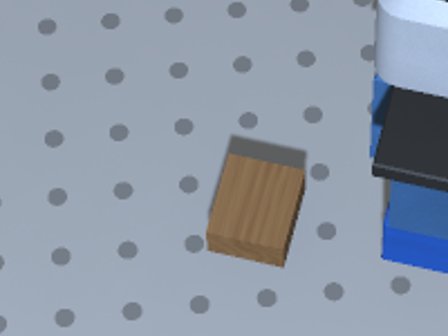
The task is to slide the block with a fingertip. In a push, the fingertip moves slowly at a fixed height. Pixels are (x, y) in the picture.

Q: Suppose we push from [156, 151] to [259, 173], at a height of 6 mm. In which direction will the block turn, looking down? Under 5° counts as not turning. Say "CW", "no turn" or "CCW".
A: CW
